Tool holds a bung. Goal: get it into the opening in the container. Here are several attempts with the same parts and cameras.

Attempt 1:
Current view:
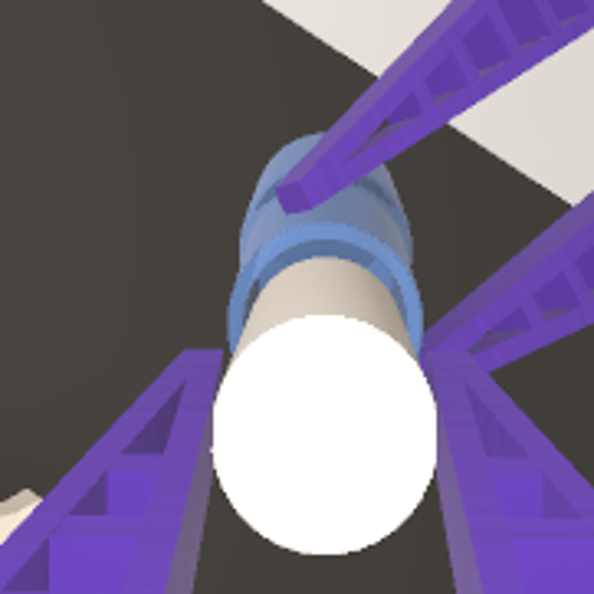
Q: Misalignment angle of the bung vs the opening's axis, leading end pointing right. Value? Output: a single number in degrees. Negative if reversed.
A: 0

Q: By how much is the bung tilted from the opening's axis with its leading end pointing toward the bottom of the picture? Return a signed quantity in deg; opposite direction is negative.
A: 0

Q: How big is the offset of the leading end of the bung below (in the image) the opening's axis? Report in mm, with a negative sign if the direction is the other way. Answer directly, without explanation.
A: 0.0

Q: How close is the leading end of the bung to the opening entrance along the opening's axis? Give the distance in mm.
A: Hard to tell when looking along the axis: probably 0 to 9 mm. A look from the side would settle it.

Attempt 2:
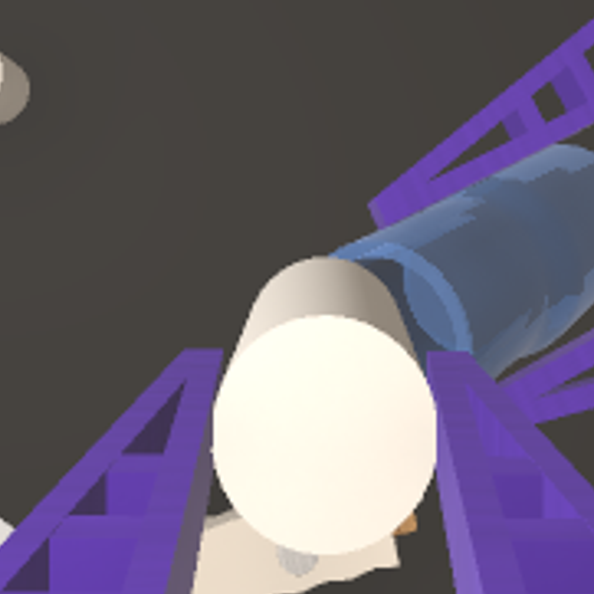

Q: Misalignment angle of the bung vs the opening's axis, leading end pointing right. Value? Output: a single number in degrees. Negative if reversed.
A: -27

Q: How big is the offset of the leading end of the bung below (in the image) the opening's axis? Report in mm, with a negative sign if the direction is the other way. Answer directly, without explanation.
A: -3.2

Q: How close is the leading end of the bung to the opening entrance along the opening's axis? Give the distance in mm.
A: 12.2 mm

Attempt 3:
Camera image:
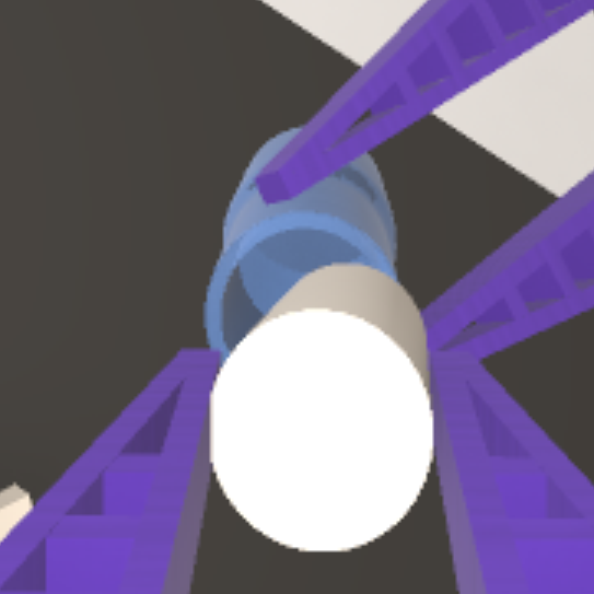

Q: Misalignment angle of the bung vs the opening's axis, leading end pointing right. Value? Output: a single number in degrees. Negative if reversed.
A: +6

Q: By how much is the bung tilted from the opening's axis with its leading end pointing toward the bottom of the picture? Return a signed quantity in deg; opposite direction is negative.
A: +2

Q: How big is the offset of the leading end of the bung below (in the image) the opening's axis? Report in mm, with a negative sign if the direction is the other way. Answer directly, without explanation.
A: +2.6

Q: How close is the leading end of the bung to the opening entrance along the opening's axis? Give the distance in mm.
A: Hard to tell when looking along the axis: probably 0 to 8 mm. A look from the side would settle it.

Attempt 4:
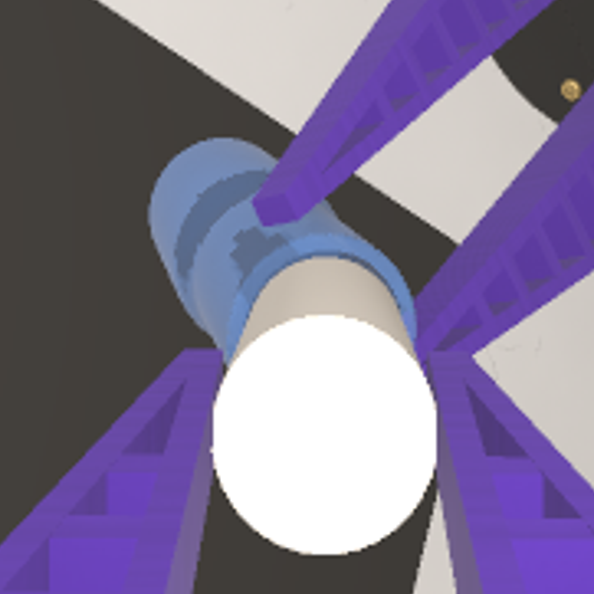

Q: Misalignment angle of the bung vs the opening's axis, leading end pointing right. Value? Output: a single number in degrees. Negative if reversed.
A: +14

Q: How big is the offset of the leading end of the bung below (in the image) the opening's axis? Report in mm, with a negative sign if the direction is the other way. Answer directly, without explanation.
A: -1.9

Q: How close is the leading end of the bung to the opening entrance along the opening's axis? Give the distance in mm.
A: 8.0 mm

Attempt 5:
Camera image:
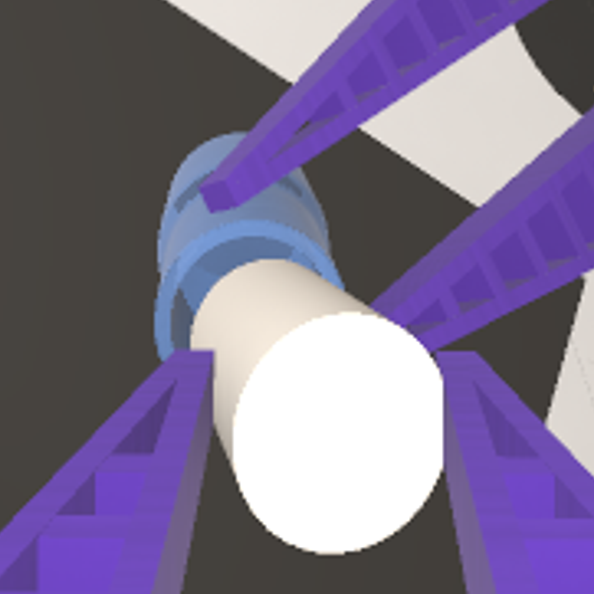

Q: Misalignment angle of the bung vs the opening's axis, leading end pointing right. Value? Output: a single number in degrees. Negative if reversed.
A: -10

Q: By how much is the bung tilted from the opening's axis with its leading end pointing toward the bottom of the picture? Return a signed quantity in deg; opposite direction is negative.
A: 0

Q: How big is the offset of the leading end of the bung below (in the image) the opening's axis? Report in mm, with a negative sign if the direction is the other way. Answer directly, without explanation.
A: +0.1

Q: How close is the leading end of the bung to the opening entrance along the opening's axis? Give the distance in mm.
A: Hard to tell when looking along the axis: probably 0 to 13 mm. A look from the side would settle it.

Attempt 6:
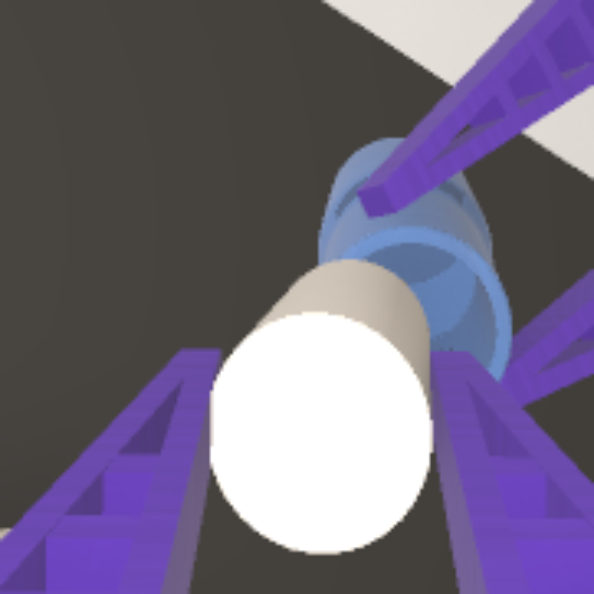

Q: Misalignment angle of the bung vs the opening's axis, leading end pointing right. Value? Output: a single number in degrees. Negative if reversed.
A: +4

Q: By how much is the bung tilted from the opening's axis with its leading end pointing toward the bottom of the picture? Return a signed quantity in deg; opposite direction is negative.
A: 0

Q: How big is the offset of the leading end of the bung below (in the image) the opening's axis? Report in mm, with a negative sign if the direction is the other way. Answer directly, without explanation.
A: +0.3

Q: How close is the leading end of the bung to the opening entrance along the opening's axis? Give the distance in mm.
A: Hard to tell when looking along the axis: probably 0 to 8 mm. A look from the side would settle it.
